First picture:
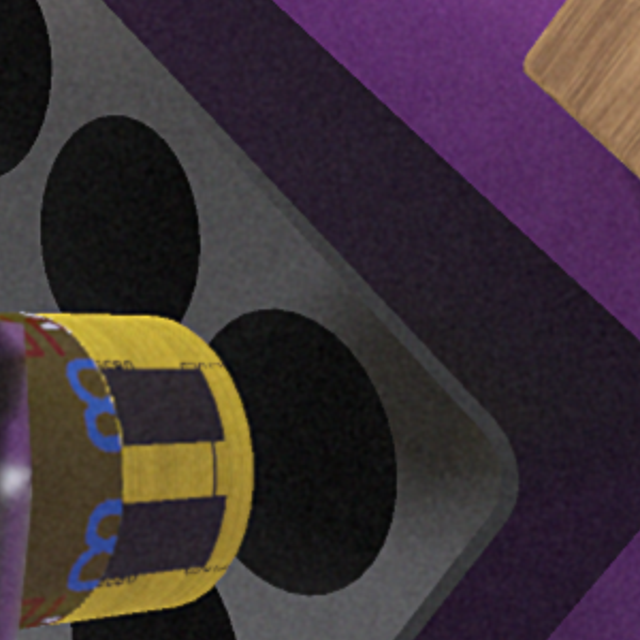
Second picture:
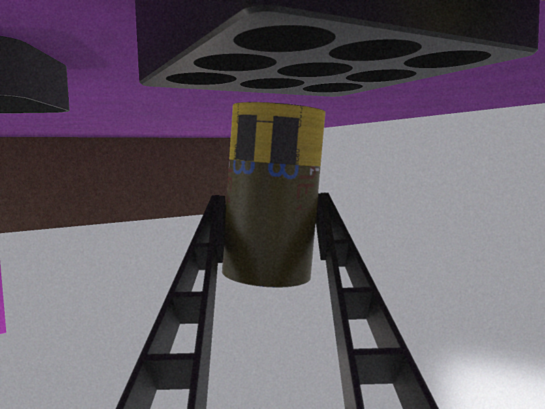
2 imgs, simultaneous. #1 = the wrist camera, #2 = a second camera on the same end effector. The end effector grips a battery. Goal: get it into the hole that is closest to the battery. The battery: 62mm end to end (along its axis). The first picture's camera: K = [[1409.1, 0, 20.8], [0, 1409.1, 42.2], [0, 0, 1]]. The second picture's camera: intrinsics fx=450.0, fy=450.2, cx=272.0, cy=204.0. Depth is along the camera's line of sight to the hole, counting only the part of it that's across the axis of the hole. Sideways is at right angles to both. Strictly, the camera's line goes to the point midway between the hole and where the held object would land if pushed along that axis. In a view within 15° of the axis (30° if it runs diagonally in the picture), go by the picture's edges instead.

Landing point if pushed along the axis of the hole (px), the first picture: (285, 431)
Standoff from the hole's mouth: 23.3 mm
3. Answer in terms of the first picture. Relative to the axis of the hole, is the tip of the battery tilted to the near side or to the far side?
Far side
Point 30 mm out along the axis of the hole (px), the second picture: (286, 126)
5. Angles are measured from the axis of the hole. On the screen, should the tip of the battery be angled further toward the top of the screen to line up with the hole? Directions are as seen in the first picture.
Yes
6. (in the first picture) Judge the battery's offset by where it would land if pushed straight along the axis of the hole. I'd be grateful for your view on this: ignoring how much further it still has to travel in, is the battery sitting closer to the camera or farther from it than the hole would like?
closer
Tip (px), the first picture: (151, 457)
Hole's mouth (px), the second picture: (284, 40)
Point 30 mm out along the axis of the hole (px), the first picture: (107, 485)
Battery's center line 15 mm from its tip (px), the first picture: (54, 463)
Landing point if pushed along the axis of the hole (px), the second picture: (277, 40)
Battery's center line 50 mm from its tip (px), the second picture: (268, 245)
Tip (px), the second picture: (279, 107)
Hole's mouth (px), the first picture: (283, 449)
